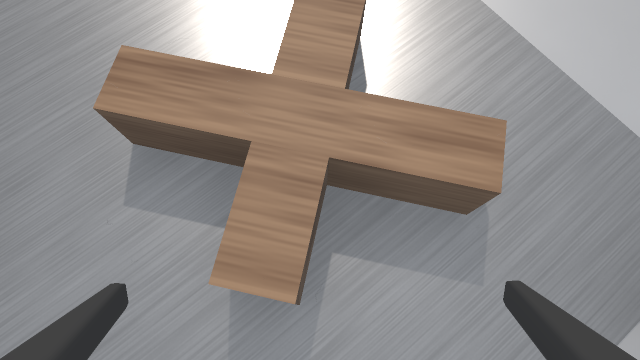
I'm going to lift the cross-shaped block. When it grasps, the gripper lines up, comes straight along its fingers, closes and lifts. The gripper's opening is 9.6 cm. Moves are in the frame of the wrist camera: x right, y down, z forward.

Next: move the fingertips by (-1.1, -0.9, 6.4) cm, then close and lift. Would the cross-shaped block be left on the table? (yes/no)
no

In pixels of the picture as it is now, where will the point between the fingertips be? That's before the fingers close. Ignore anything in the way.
(290, 227)

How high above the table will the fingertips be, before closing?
0.6 cm
